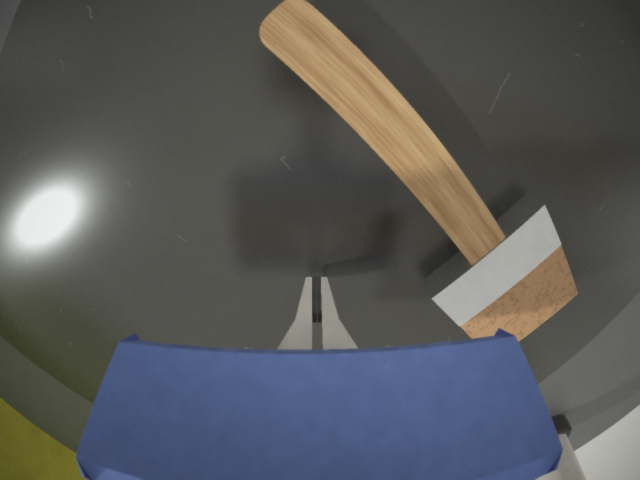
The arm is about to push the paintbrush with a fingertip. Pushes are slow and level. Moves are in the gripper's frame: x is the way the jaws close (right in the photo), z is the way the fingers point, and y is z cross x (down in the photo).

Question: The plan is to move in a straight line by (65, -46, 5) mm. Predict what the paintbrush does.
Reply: It slides, and turns clockwise by about 20° (seen from above).

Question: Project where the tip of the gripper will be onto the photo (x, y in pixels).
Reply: (488, 174)

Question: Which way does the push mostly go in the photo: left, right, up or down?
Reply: right

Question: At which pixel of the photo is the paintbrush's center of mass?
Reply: (485, 247)
